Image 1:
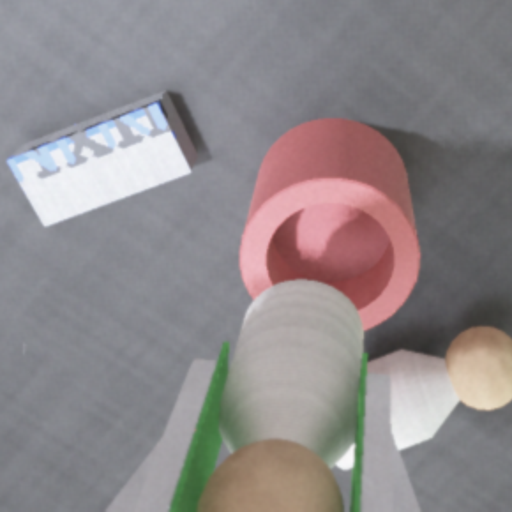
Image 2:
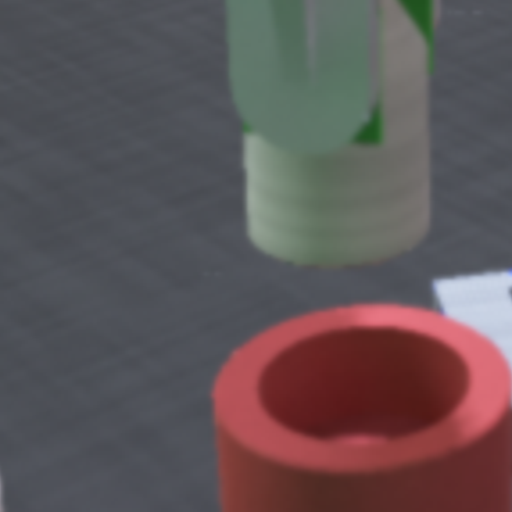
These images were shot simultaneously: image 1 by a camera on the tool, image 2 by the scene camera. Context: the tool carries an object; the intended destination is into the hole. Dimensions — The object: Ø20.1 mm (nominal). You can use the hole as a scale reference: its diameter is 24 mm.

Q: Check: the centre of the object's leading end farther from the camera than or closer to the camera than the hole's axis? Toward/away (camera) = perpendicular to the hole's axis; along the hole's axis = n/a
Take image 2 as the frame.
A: farther

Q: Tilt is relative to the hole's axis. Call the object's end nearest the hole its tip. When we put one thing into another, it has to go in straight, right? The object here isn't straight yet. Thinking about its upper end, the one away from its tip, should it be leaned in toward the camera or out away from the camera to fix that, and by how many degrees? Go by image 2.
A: In toward the camera, 3 degrees.

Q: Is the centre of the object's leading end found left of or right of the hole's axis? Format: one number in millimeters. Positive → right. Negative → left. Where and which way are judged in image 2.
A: -2.1

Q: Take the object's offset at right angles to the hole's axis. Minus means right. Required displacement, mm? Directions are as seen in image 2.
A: -2.1 mm

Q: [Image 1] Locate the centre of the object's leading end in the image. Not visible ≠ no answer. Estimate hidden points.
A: (303,330)

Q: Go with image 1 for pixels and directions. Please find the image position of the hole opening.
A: (330,261)

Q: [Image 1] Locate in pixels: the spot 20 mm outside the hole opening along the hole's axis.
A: (328,324)

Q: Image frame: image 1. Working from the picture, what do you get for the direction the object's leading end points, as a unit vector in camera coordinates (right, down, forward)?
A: [0.02, -0.31, 0.95]

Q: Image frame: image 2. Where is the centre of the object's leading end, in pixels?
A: (339,229)

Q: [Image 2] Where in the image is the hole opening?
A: (364,381)

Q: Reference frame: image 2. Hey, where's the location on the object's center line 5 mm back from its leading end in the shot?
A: (338,188)

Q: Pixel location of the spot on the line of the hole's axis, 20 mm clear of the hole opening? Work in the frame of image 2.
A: (358,224)

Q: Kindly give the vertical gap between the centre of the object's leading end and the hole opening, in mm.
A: 16.9 mm

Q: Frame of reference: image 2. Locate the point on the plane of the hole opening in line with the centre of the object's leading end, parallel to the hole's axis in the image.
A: (344,359)

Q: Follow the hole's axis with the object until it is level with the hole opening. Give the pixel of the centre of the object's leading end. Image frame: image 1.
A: (308,276)

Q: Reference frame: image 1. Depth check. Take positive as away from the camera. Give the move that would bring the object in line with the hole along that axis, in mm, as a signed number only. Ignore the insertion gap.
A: -3.5

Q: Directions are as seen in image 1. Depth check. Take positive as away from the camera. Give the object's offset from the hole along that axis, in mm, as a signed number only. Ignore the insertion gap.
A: +3.5
